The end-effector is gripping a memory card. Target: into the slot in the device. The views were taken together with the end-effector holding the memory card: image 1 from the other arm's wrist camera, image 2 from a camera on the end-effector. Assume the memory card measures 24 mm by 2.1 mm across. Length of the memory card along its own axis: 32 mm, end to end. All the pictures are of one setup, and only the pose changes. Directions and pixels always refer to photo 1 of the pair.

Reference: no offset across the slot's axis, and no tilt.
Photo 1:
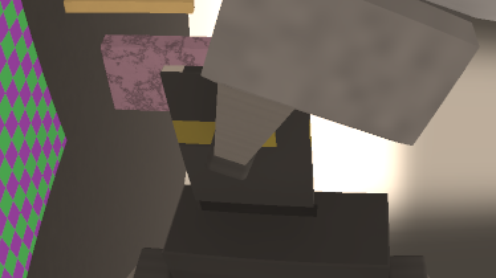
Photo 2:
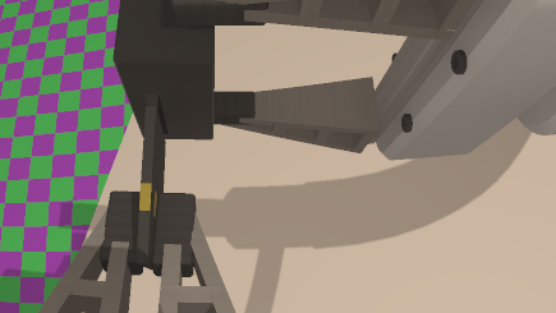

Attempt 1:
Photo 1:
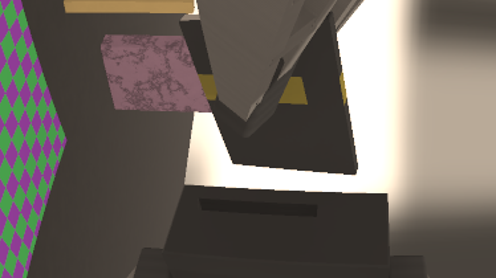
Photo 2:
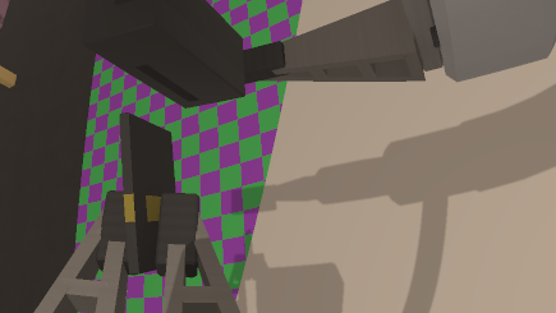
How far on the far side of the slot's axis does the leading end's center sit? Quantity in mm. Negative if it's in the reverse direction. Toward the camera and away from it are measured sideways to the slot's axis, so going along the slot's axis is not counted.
-2
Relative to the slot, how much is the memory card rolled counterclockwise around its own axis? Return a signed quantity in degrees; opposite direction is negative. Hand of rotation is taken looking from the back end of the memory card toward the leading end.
-11
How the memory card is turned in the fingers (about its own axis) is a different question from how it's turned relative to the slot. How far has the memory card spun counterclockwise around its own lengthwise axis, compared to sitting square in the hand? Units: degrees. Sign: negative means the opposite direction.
16
